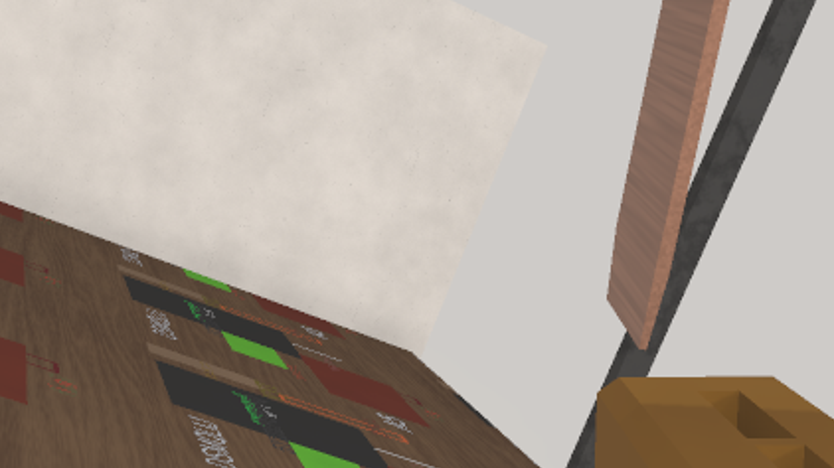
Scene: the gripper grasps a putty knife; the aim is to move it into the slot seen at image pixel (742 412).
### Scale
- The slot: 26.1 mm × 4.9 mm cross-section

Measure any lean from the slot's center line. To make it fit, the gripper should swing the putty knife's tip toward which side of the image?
Right
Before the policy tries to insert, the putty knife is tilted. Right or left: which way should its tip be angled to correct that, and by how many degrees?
Right, 10 degrees
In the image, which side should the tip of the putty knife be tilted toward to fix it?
Right
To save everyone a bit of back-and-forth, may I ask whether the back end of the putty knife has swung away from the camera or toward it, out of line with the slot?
Toward
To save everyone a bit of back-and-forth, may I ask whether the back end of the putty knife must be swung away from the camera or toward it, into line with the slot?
Away
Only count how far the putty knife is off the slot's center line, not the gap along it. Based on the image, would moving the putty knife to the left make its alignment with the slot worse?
Yes
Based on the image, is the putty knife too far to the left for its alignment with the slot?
Yes
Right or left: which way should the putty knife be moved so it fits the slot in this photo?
right
